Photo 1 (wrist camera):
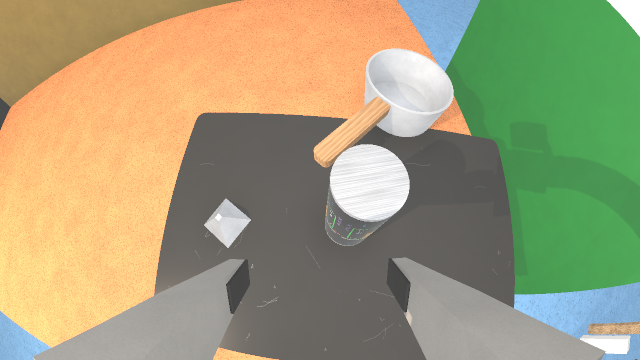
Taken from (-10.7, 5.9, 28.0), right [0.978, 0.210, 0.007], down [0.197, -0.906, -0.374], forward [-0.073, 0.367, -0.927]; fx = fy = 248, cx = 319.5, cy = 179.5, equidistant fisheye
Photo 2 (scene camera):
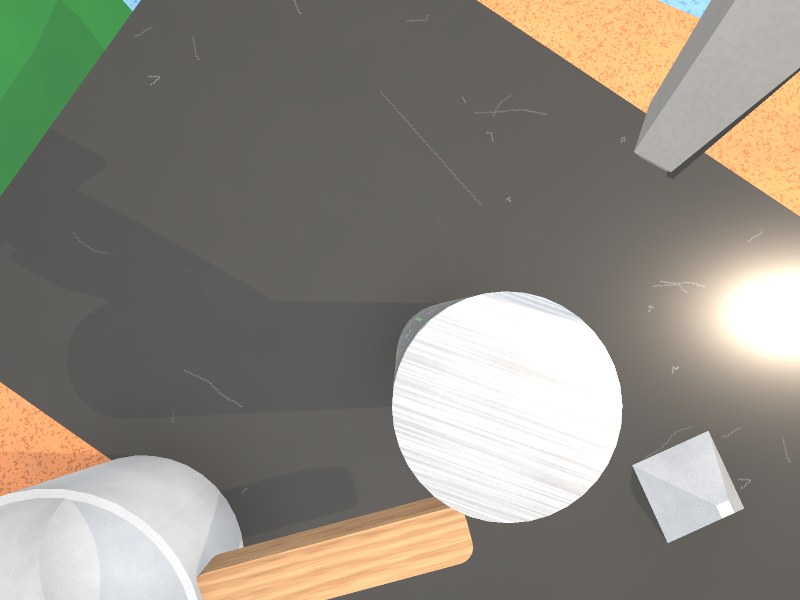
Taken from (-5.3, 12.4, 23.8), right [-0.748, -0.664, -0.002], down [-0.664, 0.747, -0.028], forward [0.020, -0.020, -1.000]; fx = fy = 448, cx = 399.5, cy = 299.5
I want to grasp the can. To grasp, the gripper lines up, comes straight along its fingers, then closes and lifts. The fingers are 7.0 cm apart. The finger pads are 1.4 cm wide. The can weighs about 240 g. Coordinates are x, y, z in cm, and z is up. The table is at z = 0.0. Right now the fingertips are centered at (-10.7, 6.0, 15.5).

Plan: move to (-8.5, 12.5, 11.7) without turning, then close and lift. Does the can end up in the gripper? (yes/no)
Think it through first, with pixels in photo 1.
Open fingertips: (318, 188) and (413, 187)
Their height above the table: 11.7 cm
Way in: clear.
The fingers overlap it by 2.2 cm from their tips.
Width at the pads: 5.2 cm
Once gripped, the pads press on it head-on.
Weight: about 240 g
Center of mass: (356, 207)
The pads can hold that.
Answer: yes

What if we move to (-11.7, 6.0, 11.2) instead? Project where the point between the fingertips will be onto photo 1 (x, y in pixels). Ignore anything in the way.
(303, 270)

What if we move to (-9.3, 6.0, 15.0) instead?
(345, 279)
